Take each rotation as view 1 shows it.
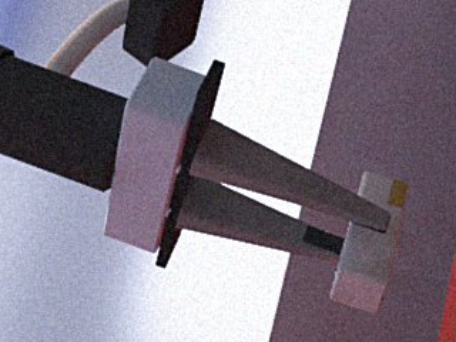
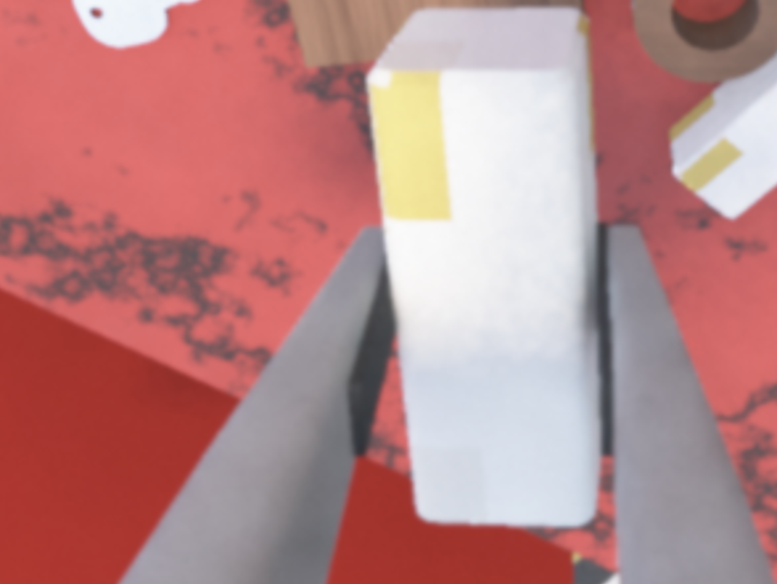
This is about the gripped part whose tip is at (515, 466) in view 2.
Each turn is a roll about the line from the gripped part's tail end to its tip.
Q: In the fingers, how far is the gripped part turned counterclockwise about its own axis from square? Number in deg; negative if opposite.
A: 5
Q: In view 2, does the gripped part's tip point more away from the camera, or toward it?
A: away
